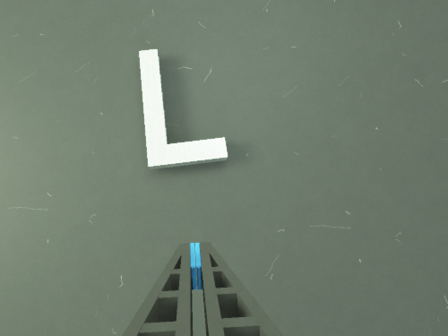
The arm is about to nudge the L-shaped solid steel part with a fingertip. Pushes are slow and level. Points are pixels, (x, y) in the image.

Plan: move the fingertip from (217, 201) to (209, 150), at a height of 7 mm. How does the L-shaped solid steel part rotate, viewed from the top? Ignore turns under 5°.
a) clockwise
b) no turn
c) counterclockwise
c
